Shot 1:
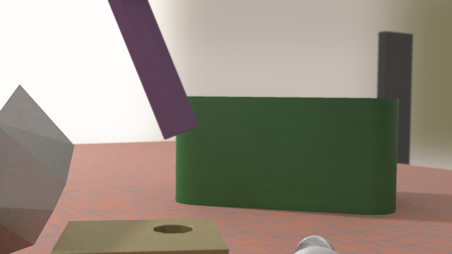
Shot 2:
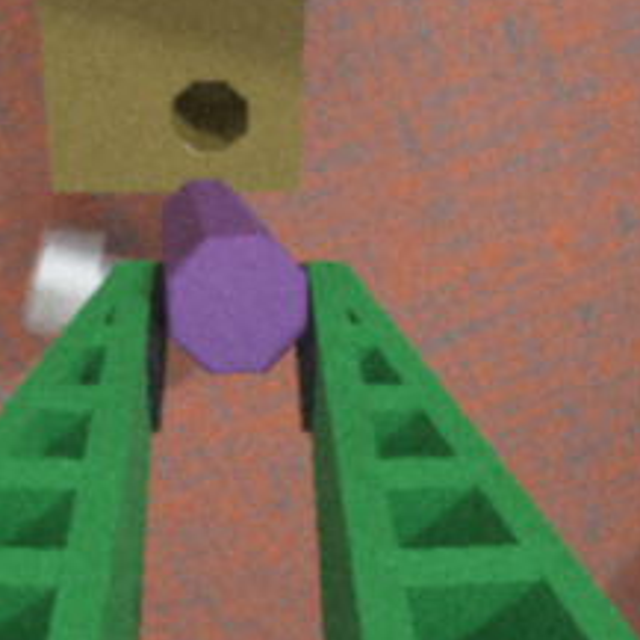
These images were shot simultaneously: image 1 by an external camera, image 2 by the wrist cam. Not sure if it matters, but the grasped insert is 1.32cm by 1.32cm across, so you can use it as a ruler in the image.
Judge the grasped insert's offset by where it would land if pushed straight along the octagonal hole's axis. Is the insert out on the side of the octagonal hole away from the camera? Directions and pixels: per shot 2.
Yes

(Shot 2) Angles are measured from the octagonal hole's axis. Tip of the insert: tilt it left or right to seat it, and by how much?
Right by 3°

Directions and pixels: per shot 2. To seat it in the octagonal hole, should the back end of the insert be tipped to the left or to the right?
left

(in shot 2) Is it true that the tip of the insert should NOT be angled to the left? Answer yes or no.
yes

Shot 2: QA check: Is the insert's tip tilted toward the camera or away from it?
The tip is tilted 22° away from the camera.

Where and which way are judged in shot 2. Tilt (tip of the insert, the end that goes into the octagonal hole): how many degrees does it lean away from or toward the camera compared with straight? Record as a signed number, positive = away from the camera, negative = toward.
22°

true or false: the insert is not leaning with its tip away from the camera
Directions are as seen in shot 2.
false
